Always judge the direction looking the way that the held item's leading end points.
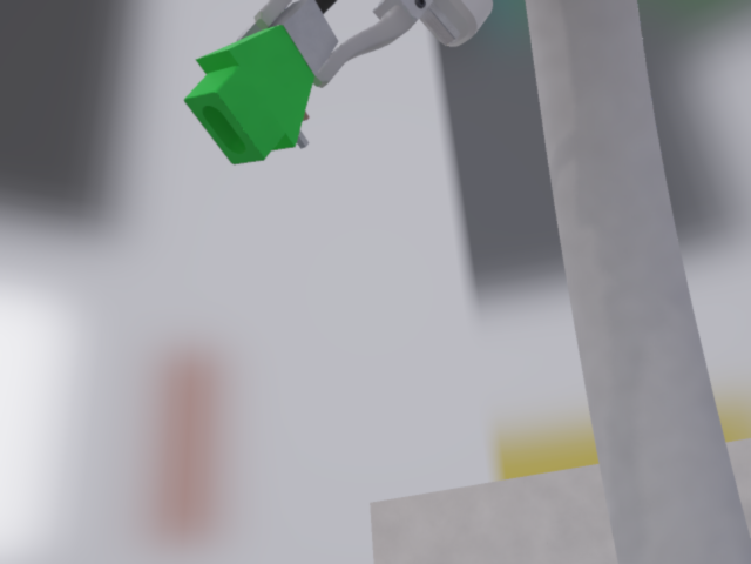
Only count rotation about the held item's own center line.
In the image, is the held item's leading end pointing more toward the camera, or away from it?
Toward
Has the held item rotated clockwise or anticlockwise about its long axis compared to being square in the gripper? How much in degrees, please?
Anticlockwise, 18°
